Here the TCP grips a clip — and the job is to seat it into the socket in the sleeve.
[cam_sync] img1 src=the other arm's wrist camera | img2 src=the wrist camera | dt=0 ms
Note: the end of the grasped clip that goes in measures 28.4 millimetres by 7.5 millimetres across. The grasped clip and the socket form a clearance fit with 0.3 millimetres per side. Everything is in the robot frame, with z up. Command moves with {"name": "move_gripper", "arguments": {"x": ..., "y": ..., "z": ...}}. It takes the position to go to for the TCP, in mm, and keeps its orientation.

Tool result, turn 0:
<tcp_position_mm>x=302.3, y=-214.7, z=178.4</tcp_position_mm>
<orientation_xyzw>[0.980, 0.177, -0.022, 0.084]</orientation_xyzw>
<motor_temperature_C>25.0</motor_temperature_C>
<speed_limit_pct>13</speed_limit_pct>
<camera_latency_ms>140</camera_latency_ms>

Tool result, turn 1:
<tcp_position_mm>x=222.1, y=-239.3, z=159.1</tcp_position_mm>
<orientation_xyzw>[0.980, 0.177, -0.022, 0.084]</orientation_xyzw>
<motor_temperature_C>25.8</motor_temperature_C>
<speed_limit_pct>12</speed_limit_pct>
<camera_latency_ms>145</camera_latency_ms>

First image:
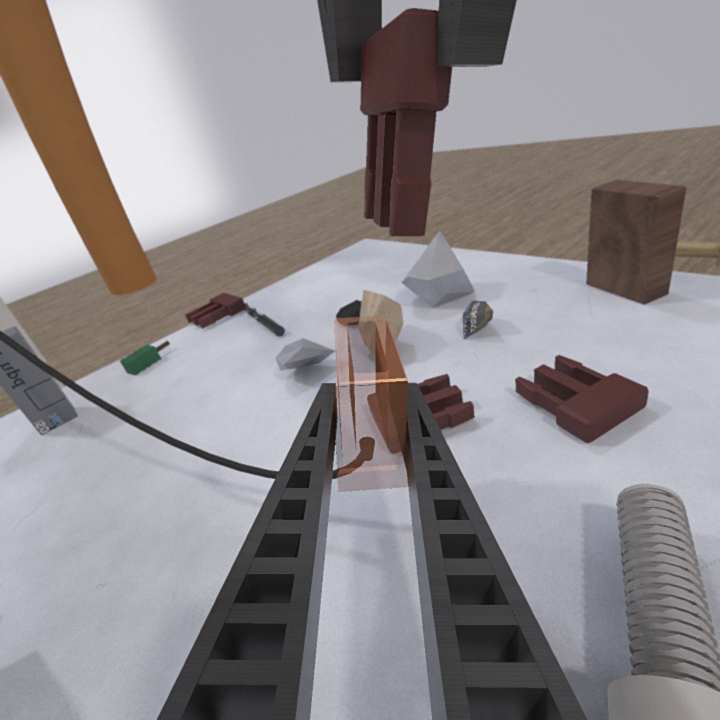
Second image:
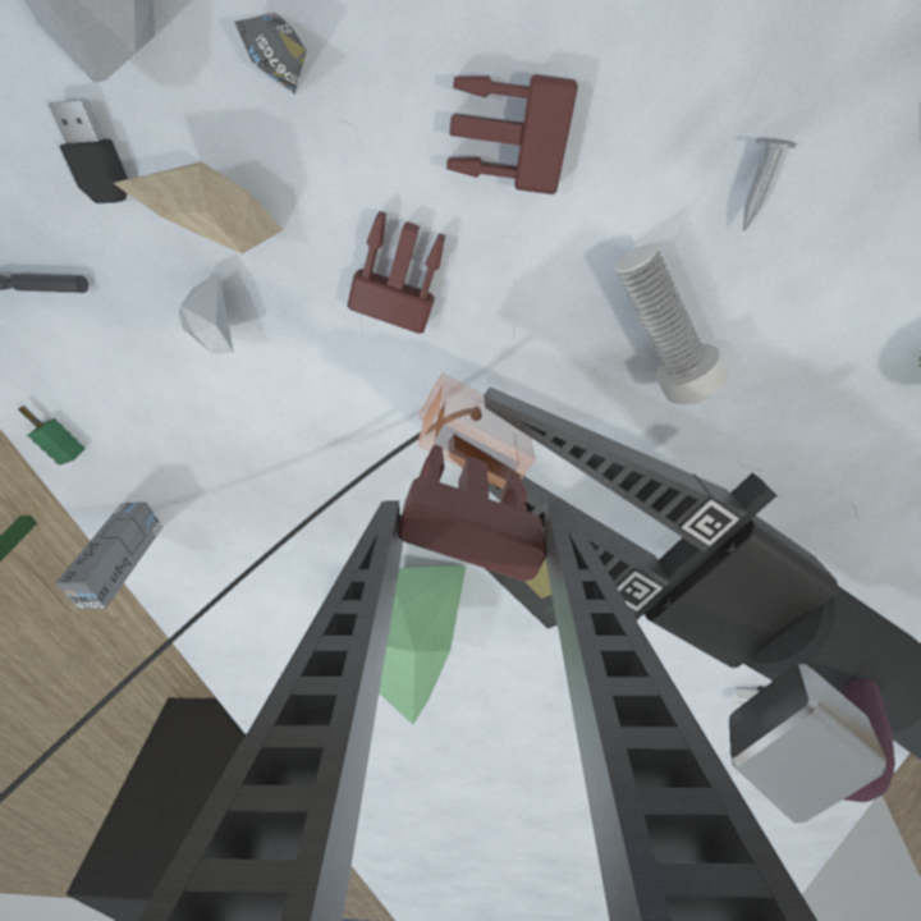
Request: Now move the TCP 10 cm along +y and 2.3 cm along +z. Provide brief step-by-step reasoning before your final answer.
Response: Now at x=222.1, y=-239.3, z=159.1
Move by x=0.0, y=100.0, z=23.0
x: 222.1 + 0.0 = 222.1
y: -239.3 + 100.0 = -139.3
z: 159.1 + 23.0 = 182.1
Answer: {"name": "move_gripper", "arguments": {"x": 222.1, "y": -139.3, "z": 182.1}}
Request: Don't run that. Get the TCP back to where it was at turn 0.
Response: {"name": "move_gripper", "arguments": {"x": 302.3, "y": -214.7, "z": 178.4}}
